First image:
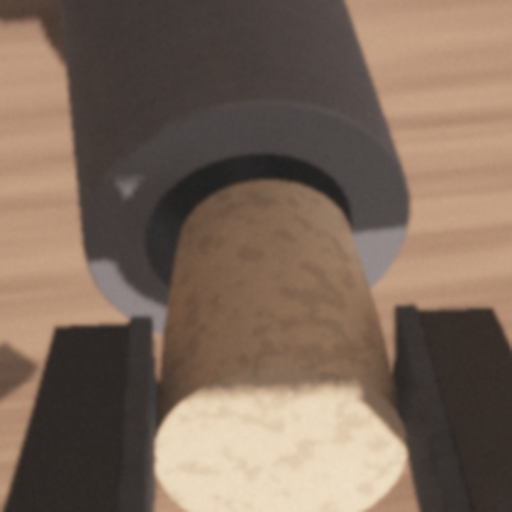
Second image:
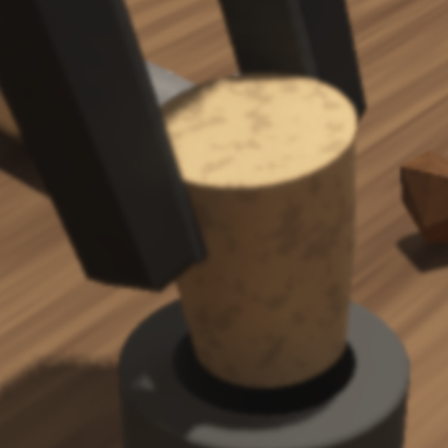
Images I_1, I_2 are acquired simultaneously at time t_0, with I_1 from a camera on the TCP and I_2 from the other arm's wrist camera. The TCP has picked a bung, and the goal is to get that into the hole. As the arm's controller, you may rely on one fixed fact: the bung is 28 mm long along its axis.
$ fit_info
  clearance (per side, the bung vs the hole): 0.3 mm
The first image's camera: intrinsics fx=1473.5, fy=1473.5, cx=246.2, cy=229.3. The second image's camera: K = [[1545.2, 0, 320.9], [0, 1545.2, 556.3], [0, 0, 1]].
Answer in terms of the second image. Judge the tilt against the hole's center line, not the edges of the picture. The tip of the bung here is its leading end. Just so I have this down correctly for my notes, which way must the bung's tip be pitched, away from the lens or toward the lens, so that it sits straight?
Toward
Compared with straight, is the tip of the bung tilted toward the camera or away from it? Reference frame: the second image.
The tip is tilted 4° away from the camera.
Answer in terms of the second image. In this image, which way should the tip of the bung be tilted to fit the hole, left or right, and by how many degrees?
Left, 5 degrees
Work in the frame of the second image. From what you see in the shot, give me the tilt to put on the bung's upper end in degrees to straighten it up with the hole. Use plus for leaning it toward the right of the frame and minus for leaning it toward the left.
5°
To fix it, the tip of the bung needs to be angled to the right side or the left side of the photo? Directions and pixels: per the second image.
It needs to be angled to the left side.
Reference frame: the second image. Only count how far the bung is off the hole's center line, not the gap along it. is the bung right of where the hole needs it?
yes
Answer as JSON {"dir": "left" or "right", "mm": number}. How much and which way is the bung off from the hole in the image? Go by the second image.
{"dir": "right", "mm": 0.7}
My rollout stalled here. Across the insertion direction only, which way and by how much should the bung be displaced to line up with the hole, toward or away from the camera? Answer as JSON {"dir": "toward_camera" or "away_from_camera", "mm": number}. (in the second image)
{"dir": "toward_camera", "mm": 1.1}
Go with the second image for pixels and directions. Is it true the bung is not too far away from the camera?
No
